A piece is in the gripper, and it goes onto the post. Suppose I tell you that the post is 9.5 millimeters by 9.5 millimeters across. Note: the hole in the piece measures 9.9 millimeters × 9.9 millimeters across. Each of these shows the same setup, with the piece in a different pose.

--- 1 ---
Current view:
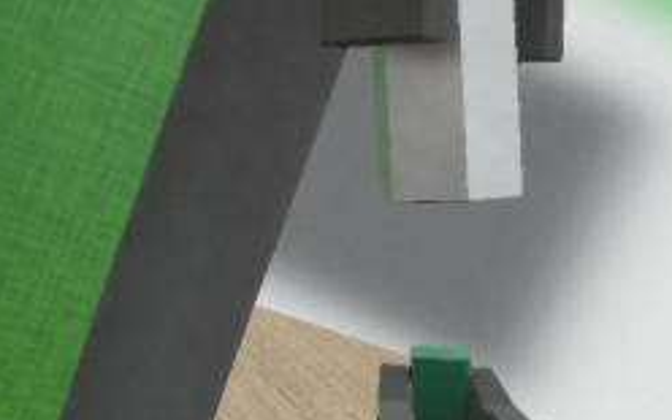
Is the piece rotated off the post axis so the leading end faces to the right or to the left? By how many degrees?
right, 5°
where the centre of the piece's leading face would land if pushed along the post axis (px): (441, 363)

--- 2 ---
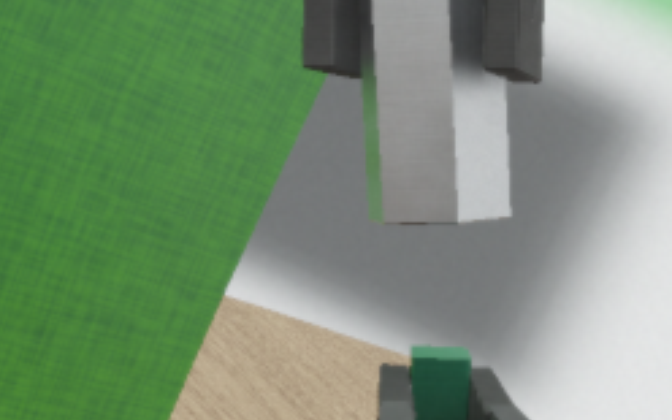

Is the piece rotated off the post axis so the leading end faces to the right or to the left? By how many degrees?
right, 5°
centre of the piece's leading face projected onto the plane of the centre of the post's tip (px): (431, 361)
